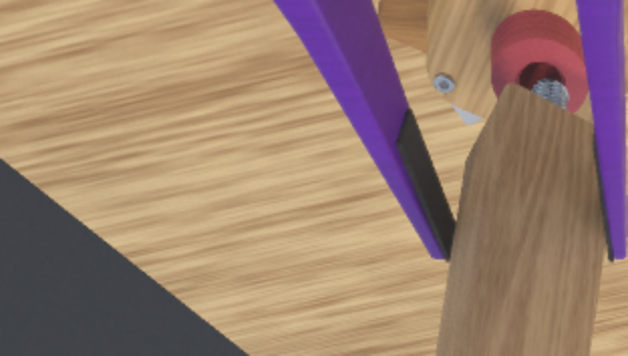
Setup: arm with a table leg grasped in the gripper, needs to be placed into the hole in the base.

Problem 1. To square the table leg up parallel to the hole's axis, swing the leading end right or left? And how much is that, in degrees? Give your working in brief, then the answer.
Leading end at (550, 93)
50 mm back along its center line: (525, 265)
If it were straight, that would be at (567, 263)
The difference has a component of 42.3 px left
At about 5.45 px/mm, that's 42.3 / 5.45 = 7.8 mm
Its tail end leans asin(7.8 / 50) = 9° that way, so its leading end points right
Final answer: left, 9°
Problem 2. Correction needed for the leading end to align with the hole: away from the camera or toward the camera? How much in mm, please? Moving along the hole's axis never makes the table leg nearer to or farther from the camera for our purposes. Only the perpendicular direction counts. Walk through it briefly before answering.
Leading end at (550, 93), hole at (540, 83)
Gap along the axis ≈ 1.3 mm
Pushed straight in, it lands at (550, 89)
Its miss has a component of 6.8 px away from the camera
Scale that way ≈ 3.96 px/mm
Offset = 6.8 / 3.96 = 1.7 mm
Final answer: toward, 1.7 mm
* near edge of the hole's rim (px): (538, 64)
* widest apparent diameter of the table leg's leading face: 36 px
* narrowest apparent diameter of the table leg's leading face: 28 px
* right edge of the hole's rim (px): (562, 82)
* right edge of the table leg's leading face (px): (568, 94)
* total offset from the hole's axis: 2.6 mm
